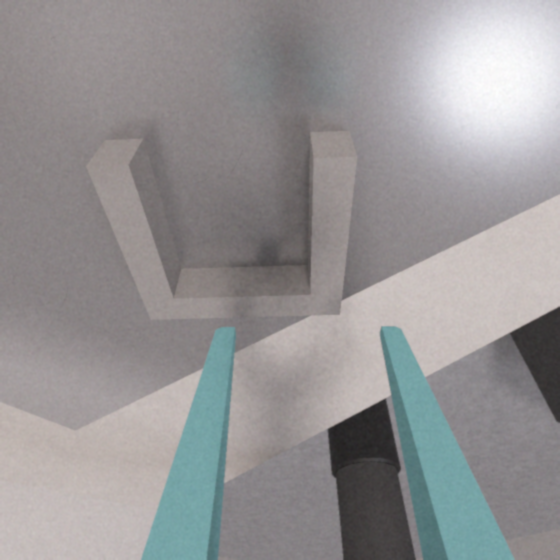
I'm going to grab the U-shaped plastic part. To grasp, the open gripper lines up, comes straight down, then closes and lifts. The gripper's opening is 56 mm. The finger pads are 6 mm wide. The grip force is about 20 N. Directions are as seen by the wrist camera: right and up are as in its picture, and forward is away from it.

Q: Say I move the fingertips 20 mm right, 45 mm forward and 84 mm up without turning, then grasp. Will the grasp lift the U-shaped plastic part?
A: Yes

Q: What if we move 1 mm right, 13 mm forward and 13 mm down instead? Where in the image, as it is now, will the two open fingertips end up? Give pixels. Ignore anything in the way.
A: [241, 358] and [374, 357]

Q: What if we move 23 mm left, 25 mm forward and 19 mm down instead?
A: [190, 364] and [314, 364]

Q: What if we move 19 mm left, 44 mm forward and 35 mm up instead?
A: [207, 249] and [319, 249]

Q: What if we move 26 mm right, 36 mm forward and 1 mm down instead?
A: [298, 322] and [415, 321]
